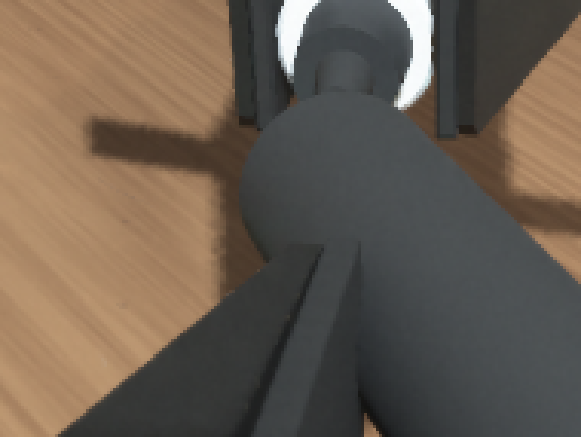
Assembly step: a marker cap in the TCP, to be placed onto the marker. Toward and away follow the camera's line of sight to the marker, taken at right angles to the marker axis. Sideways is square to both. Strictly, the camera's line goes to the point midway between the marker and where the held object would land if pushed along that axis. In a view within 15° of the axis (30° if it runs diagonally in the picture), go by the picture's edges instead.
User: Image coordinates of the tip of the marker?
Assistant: [335, 103]

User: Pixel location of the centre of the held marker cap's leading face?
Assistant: [335, 187]

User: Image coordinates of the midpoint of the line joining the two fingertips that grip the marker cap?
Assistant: [541, 364]

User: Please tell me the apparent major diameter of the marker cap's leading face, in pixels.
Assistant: 200

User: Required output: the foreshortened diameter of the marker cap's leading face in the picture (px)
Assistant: 179

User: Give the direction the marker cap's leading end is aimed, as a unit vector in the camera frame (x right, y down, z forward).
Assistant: [-0.38, -0.51, 0.78]

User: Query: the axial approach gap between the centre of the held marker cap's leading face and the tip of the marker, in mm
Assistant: 17.3

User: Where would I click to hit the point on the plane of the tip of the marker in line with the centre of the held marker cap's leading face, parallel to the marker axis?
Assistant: [360, 111]

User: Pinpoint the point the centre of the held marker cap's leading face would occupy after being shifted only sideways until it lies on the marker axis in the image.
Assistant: [308, 178]

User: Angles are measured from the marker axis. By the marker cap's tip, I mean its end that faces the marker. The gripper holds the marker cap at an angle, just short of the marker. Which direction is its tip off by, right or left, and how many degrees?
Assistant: Left, 23 degrees

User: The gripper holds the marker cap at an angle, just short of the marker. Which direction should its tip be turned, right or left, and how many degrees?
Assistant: Right, 23 degrees

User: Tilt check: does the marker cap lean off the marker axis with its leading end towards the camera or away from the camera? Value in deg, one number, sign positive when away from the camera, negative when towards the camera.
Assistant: +10

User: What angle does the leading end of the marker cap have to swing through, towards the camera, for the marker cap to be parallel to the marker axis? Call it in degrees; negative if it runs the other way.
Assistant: +10

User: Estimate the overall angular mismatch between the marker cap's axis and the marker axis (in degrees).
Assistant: 25
